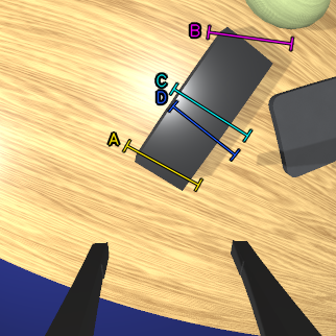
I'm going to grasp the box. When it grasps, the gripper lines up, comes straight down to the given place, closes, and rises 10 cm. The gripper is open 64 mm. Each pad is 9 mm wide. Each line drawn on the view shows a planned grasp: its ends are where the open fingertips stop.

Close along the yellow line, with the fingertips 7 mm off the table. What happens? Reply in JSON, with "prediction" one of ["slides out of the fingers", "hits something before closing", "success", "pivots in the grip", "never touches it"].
{"prediction": "success"}
